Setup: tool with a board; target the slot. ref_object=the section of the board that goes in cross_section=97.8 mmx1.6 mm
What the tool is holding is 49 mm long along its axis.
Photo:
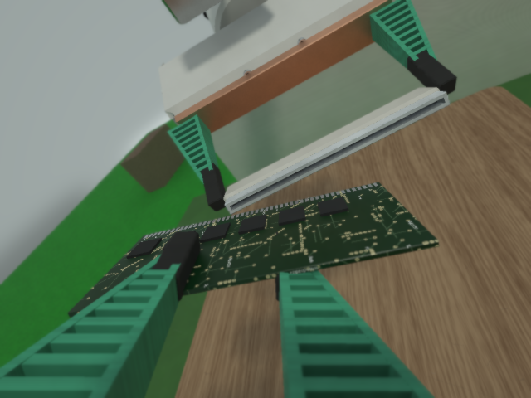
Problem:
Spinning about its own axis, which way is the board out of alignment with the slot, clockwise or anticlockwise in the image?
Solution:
It's out clockwise.
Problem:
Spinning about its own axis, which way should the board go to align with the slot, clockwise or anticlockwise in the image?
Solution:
It should go anticlockwise.
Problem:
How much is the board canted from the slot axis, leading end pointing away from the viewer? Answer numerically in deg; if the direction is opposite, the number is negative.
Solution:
+1
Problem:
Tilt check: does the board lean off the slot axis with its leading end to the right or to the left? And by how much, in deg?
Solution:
Right, 3°
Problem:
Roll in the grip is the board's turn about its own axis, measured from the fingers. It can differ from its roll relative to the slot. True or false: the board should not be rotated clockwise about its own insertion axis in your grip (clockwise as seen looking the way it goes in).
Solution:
False
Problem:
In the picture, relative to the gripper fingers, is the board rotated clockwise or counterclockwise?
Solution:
It's rotated counterclockwise.
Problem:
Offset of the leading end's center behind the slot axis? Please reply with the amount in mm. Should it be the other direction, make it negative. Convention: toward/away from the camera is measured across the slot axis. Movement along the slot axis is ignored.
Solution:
+8.7
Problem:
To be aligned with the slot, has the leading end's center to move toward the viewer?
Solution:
Yes
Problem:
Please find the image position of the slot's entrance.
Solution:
(331, 157)
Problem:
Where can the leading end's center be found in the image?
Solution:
(255, 211)
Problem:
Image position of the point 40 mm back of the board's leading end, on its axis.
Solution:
(241, 264)
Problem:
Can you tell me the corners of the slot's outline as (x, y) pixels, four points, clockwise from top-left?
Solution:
(233, 204), (439, 99), (440, 105), (235, 208)
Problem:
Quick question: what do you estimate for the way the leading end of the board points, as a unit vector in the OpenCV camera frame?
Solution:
[0.06, -0.33, 0.94]
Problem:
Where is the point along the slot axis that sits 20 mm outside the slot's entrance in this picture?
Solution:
(342, 169)
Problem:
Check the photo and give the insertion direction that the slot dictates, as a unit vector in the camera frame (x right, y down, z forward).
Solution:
[0.00, -0.34, 0.94]
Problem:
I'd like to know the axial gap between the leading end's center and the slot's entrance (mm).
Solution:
14.2 mm
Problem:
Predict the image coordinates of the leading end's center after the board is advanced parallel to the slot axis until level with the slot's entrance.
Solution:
(256, 199)
